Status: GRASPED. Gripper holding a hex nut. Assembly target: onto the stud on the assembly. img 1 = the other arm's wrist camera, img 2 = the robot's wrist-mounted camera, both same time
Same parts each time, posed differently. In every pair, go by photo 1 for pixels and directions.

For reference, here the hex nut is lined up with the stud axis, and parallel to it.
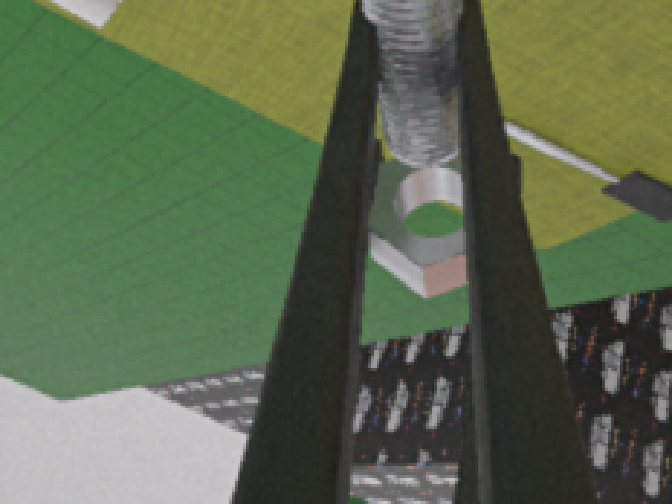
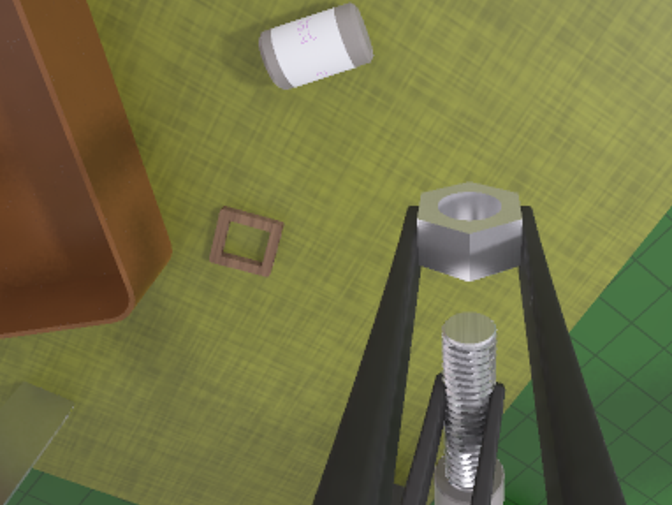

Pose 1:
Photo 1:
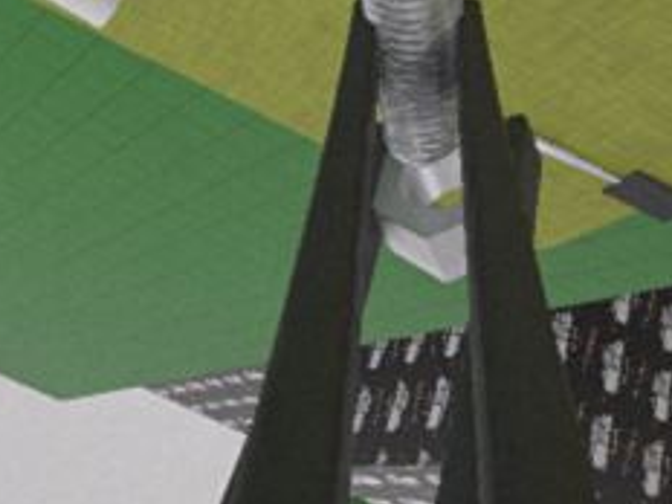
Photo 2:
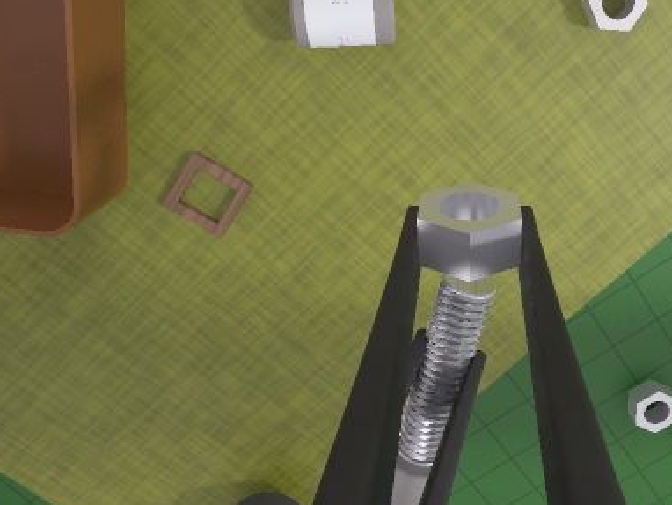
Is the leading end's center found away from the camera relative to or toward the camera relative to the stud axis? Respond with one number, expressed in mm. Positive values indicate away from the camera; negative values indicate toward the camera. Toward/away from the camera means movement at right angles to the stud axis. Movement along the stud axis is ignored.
-3.2
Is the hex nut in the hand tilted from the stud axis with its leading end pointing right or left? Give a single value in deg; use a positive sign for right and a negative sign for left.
-13
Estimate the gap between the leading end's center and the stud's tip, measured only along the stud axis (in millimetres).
9.7 mm

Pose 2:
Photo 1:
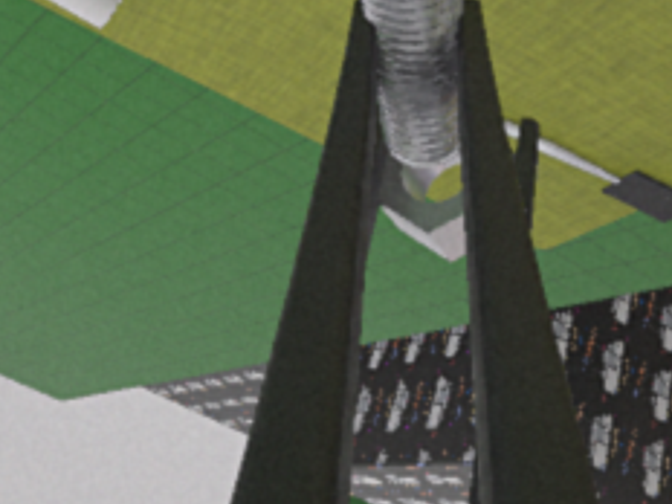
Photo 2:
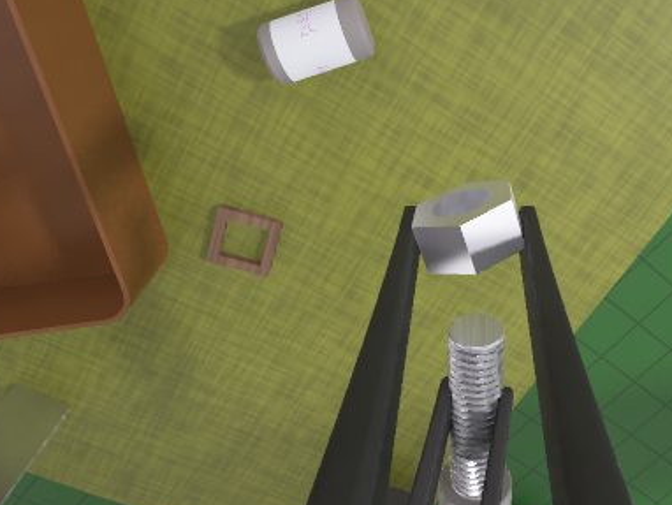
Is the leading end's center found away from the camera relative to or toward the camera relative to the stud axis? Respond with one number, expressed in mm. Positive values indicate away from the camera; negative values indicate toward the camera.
6.1
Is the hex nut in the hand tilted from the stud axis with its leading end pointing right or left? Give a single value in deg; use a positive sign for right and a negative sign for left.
-18
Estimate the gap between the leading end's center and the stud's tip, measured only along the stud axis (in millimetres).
21.5 mm

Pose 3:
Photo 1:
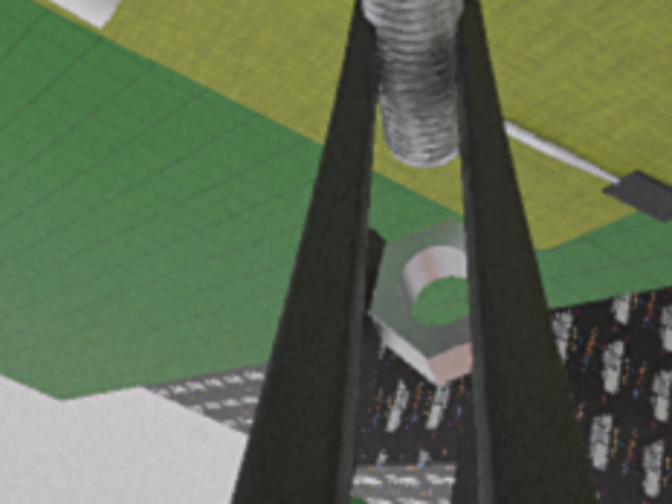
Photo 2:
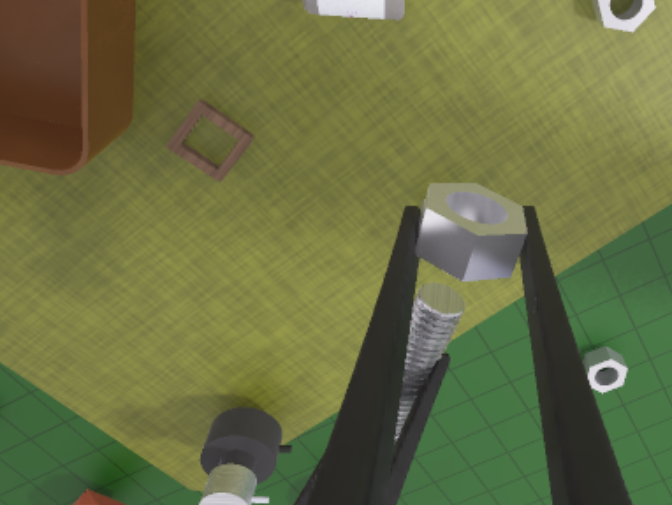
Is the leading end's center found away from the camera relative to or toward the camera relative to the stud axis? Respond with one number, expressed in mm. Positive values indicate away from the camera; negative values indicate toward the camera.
-16.6
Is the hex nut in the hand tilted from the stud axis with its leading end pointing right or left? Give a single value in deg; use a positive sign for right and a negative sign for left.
-6
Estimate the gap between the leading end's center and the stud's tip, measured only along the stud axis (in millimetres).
27.9 mm

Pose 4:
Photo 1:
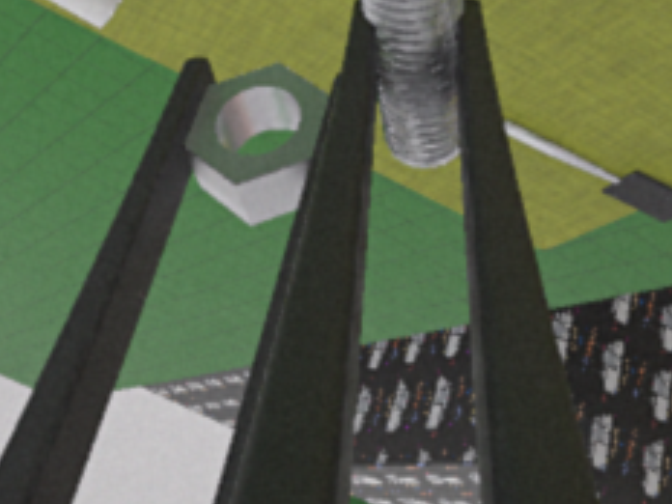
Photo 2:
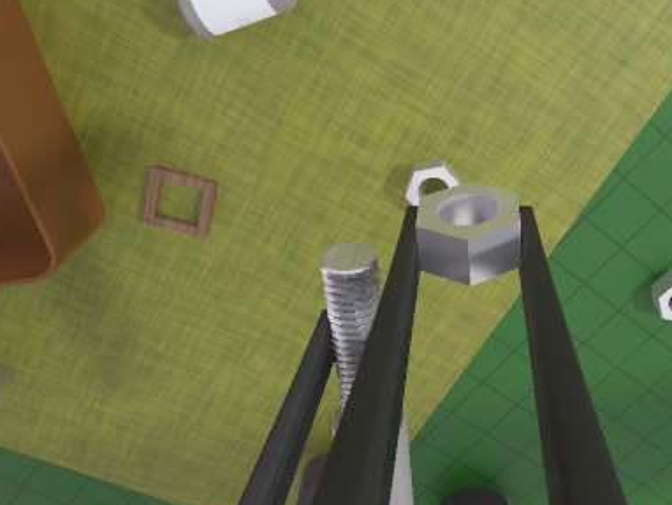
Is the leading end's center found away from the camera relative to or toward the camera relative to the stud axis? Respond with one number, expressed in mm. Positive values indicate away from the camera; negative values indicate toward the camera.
12.3
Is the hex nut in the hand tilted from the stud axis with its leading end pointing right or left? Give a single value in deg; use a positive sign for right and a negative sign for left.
-1
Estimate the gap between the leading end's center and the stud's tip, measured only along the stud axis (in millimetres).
0.9 mm
